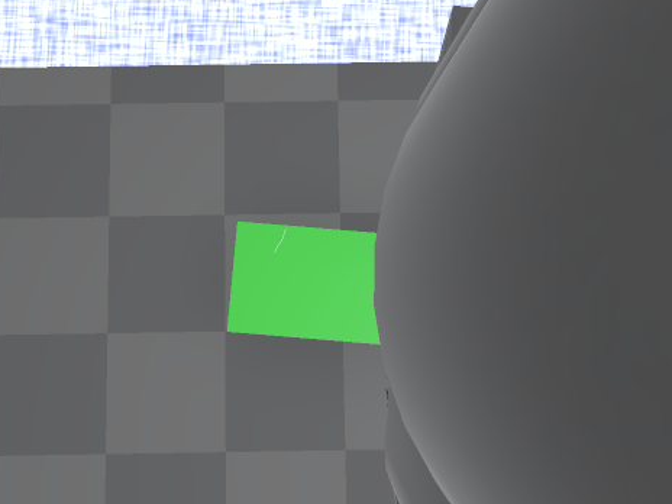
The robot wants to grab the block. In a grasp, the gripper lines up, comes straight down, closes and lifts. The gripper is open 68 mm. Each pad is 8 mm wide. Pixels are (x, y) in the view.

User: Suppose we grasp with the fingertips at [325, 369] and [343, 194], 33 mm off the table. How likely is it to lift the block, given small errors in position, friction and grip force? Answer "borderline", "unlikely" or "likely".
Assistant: borderline
